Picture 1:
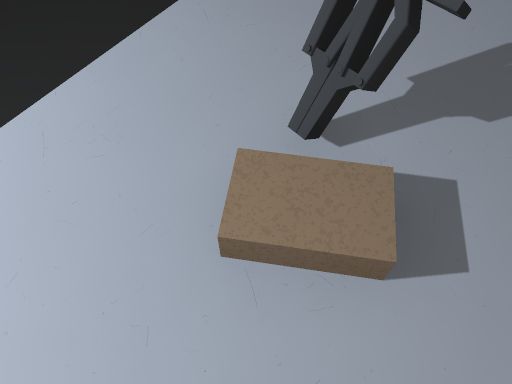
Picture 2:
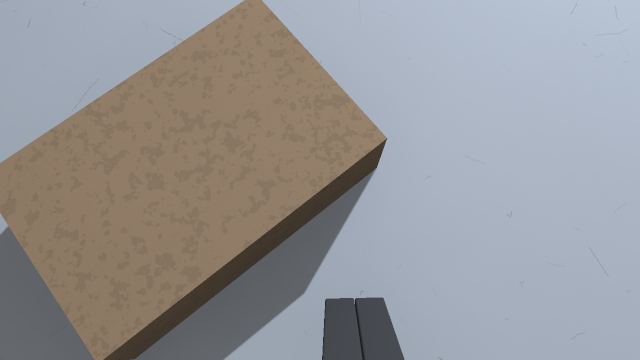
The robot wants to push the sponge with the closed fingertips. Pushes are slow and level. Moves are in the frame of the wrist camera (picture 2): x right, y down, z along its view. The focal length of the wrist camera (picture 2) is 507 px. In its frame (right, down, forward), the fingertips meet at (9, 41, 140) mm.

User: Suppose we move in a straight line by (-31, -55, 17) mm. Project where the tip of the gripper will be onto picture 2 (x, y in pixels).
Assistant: (250, 136)

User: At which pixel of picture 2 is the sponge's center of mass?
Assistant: (196, 172)

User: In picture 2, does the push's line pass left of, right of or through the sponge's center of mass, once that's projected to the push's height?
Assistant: Right of it

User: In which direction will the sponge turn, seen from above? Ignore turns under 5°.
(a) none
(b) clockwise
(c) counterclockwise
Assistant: c
